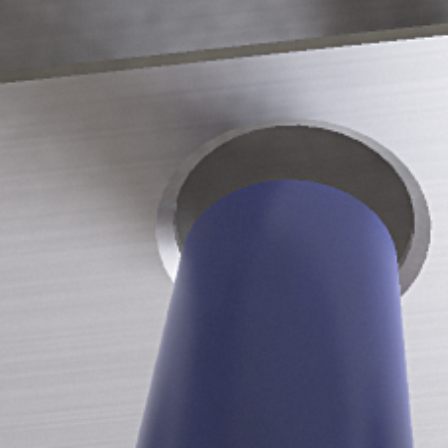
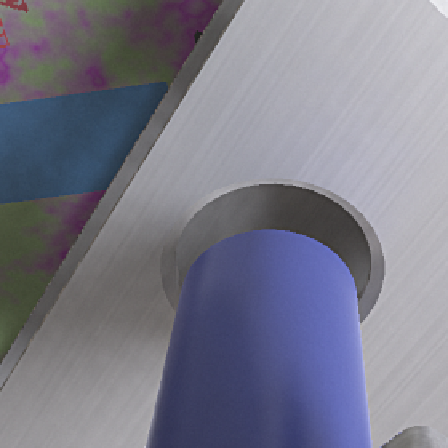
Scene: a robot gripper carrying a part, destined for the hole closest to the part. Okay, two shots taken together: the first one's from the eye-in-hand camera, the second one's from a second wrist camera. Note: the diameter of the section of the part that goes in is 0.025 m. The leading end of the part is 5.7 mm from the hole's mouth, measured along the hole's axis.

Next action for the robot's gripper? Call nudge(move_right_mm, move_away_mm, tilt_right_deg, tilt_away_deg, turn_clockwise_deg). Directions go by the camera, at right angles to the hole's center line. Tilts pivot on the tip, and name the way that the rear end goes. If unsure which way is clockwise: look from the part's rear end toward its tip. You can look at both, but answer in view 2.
nudge(0.3, -0.1, 0, 0, 0)
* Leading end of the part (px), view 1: [289, 268]
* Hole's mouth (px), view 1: [294, 234]
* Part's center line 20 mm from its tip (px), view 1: [278, 427]
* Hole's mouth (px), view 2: [273, 273]
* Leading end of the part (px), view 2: [269, 301]
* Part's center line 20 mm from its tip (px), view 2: [261, 431]
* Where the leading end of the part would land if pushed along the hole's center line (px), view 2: [271, 273]
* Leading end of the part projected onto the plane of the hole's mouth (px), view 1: [291, 233]
